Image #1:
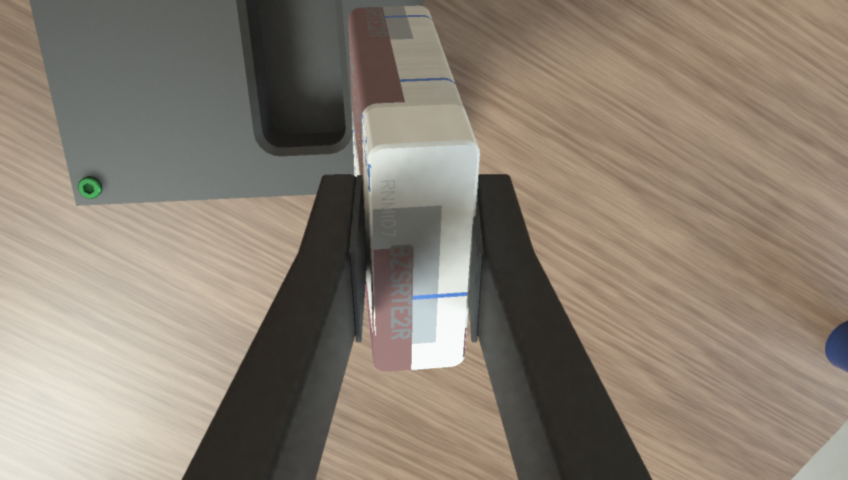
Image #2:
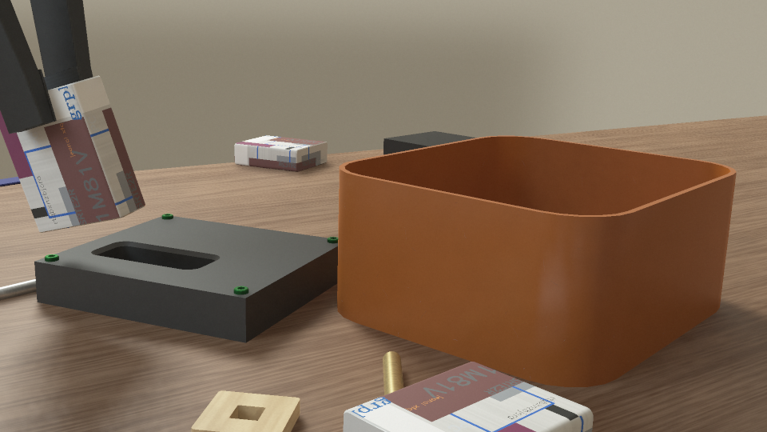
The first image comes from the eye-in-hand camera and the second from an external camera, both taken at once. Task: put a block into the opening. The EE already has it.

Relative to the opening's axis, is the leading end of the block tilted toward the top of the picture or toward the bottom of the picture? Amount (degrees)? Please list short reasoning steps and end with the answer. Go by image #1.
Leading end at [390, 112]
50 mm back along its center line: [414, 234]
If it were straight, that would be at [381, 170]
The difference has a component of 67.1 px toward the bottom of the picture
At about 4.97 px/mm, that's 67.1 / 4.97 = 13.5 mm
Its rear end leans asin(13.5 / 50) = 16° that way, so its leading end points toward the top of the picture
Final answer: up, 16°
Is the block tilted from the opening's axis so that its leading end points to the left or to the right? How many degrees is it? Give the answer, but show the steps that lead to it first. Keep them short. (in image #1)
Leading end at [390, 112]
50 mm back along its center line: [414, 234]
If it were straight, that would be at [381, 170]
The difference has a component of 32.4 px to the right
At about 5.25 px/mm, that's 32.4 / 5.25 = 6.2 mm
Its rear end leans asin(6.2 / 50) = 7° that way, so its leading end points to the left
Final answer: left, 7°
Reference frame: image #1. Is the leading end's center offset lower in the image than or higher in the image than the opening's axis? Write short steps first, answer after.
Leading end at [390, 112], opening at [293, 41]
Gap along the axis ≈ 21.4 mm
Pushed straight in, it lands at [392, 95]
Its miss has a component of 53.7 px toward the bottom of the picture
Scale that way ≈ 3.78 px/mm
Offset = 53.7 / 3.78 = 14.2 mm
Final answer: lower
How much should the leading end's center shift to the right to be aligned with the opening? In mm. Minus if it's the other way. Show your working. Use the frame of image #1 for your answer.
Leading end at [390, 112], opening at [293, 41]
Gap along the axis ≈ 21.4 mm
Pushed straight in, it lands at [392, 95]
Its miss has a component of 97.5 px to the right
Scale that way ≈ 3.73 px/mm
Offset = 97.5 / 3.73 = 26.1 mm
Final answer: -26.1
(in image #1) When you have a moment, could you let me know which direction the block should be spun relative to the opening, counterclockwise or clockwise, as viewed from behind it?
Counterclockwise
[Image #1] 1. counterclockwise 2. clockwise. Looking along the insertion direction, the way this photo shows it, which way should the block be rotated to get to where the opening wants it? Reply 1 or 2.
1
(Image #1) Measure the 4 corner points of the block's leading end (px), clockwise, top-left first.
[350, 9], [428, 6], [423, 198], [357, 202]
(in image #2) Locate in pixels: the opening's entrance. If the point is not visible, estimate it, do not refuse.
[155, 254]
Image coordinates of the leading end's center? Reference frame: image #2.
[92, 219]
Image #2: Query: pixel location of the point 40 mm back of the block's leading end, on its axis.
[61, 136]
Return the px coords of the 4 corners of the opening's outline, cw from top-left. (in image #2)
[90, 252], [122, 241], [219, 256], [192, 269]
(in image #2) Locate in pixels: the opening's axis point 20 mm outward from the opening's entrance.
[153, 214]
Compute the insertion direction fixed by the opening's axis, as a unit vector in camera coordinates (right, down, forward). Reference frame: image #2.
[-0.03, 0.97, 0.24]
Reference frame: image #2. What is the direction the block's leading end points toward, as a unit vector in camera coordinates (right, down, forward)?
[0.27, 0.94, 0.23]
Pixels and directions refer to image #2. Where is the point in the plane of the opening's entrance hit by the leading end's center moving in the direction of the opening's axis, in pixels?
[94, 264]
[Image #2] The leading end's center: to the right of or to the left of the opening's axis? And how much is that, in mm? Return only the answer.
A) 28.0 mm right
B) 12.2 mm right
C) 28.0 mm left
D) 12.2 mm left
C
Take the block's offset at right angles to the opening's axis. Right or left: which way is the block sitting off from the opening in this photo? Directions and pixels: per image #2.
left
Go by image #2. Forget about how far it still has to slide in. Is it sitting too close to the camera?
Yes
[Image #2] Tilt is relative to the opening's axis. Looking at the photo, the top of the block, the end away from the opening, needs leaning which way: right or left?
right
